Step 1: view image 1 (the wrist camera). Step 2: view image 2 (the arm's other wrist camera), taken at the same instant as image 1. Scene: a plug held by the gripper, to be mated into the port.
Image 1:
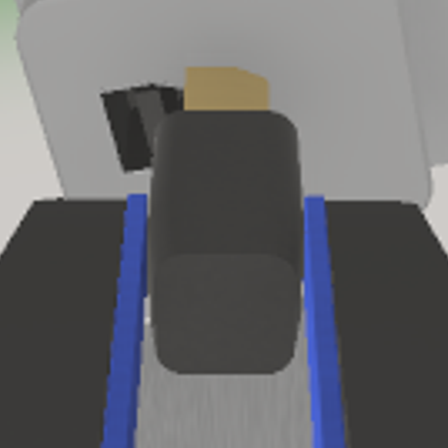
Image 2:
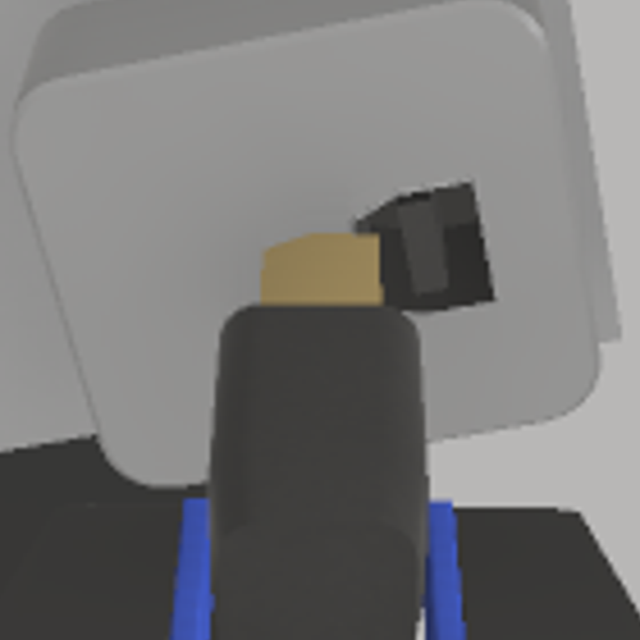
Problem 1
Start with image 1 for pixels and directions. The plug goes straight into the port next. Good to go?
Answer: No. Tilt the plug's rear end 2 degrees away from the viewer, pivoting on its tip. Twist it 12 degrees anticlockwise, as seen from its rear end. Shift the plug 6.4 mm to the left and 2.6 mm away from the viewer. Then push it straight in.
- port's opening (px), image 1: x=154, y=126
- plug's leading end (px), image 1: x=226, y=105
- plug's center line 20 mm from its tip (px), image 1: x=226, y=221
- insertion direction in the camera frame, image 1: [-0.03, -0.54, 0.84]
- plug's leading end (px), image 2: x=320, y=287
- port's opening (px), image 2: x=423, y=253
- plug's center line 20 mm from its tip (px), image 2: x=318, y=462
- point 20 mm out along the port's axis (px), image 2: x=435, y=412
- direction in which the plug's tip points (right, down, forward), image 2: [-0.02, -0.58, 0.82]
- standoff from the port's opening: 0.3 mm
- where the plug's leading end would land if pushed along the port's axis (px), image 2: x=320, y=285
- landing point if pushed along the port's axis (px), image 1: x=226, y=103

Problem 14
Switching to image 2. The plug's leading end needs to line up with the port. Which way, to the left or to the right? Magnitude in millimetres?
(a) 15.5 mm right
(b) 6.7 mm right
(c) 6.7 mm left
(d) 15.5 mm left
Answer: b

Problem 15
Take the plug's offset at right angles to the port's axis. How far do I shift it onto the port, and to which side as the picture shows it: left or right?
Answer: 6.7 mm to the right
